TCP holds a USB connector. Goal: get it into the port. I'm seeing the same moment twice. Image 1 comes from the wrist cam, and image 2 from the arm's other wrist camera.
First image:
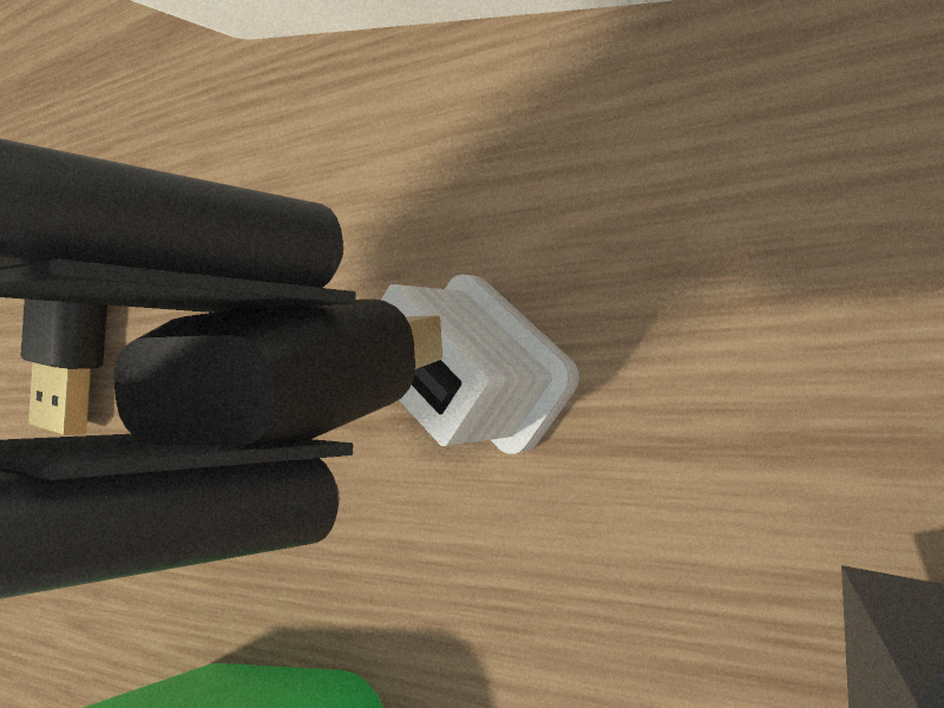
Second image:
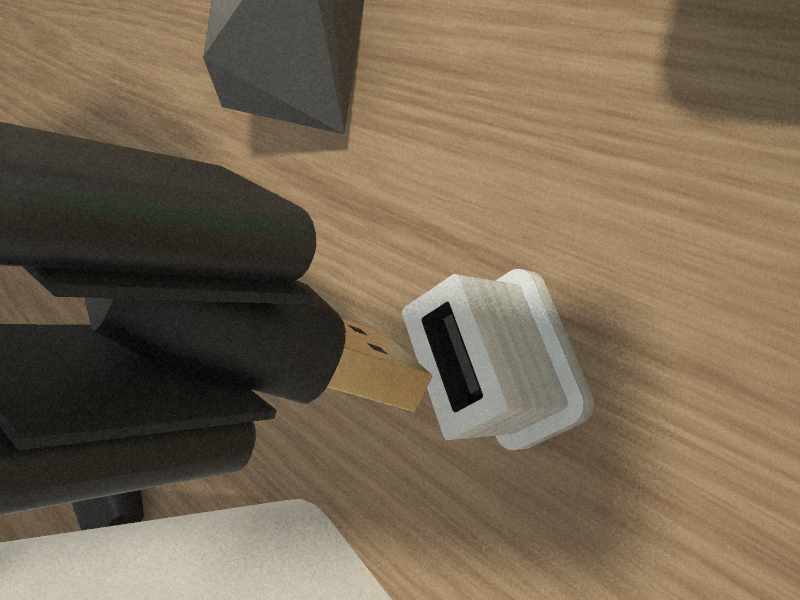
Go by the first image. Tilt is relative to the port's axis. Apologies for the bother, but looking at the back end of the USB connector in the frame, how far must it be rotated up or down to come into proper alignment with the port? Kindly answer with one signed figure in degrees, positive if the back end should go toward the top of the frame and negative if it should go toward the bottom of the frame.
+7°

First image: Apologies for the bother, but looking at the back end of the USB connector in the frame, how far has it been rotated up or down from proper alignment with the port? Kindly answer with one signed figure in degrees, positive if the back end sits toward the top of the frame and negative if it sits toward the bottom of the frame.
-7°

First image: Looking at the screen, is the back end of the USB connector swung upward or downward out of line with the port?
downward

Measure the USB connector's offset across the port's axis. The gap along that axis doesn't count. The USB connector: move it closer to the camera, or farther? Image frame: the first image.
Farther

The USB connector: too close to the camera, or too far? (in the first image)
Too close

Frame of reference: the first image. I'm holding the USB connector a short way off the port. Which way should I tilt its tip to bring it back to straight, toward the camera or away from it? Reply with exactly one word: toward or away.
toward

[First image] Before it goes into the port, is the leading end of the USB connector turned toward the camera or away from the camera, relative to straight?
away

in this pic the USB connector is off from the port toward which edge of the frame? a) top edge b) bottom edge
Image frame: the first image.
a

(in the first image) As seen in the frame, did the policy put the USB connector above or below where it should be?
Above

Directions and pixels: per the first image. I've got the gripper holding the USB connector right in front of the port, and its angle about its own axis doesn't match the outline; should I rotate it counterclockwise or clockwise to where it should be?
Rotate it 39° clockwise.

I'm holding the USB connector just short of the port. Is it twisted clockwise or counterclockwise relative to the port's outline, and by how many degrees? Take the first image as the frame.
Counterclockwise, 39 degrees.

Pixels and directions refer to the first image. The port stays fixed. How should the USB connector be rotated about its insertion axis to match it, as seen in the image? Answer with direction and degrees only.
clockwise 39 degrees
